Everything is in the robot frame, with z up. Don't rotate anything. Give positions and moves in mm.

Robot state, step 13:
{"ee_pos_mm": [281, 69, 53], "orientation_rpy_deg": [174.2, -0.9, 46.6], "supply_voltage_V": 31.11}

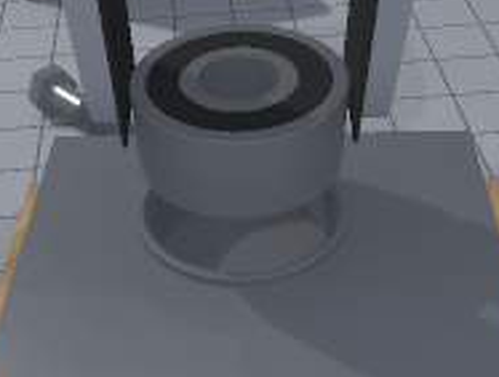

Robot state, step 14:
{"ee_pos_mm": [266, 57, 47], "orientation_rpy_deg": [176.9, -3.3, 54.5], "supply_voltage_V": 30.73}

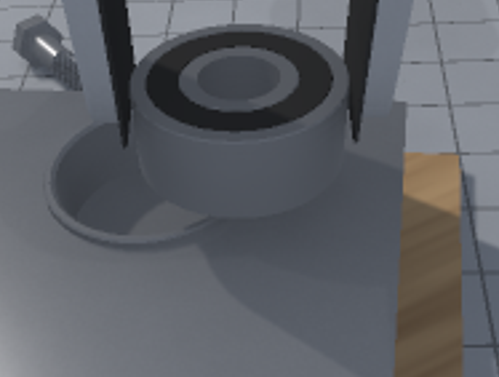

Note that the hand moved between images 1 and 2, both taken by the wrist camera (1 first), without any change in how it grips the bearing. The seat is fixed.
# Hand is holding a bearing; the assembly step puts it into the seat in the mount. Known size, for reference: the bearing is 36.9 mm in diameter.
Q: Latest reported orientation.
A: [176.9, -3.3, 54.5]

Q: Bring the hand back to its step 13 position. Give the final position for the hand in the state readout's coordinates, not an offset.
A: [281, 69, 53]
